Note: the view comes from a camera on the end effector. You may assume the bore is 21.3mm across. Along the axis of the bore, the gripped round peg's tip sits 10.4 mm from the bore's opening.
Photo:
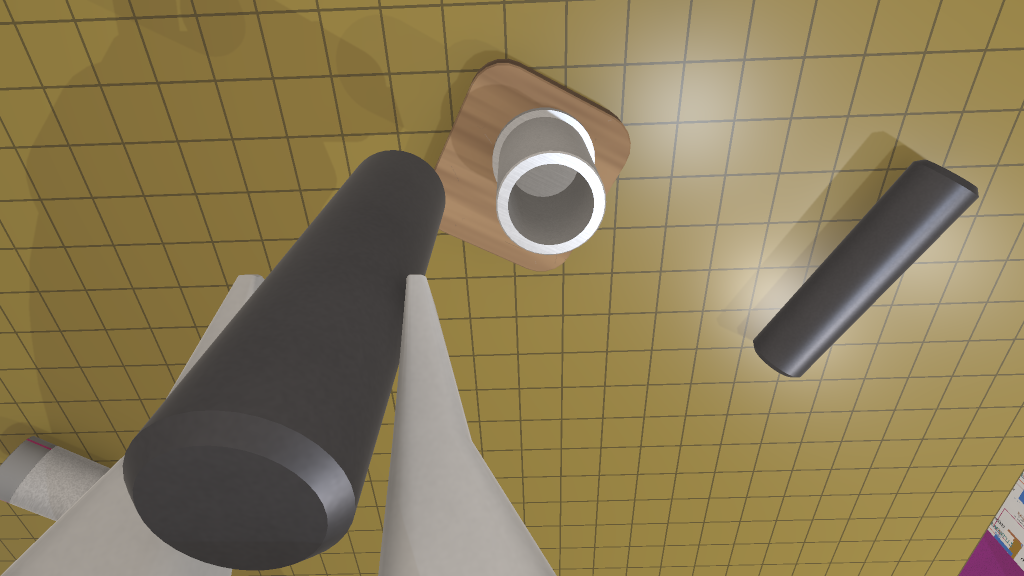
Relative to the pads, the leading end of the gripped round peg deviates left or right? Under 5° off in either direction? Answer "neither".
neither

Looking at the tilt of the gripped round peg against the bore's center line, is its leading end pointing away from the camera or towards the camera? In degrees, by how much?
0.0°

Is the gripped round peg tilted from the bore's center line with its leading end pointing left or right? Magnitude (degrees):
0.0°

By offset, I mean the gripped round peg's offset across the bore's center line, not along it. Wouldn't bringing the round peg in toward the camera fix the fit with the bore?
No
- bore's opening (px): (551, 206)
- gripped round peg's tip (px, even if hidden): (399, 194)
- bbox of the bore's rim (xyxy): [508, 163, 593, 244]
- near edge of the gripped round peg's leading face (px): (402, 157)
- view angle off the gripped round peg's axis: 22.9°
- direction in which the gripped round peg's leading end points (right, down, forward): [0.00, -0.50, 0.87]
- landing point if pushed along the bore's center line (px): (407, 179)
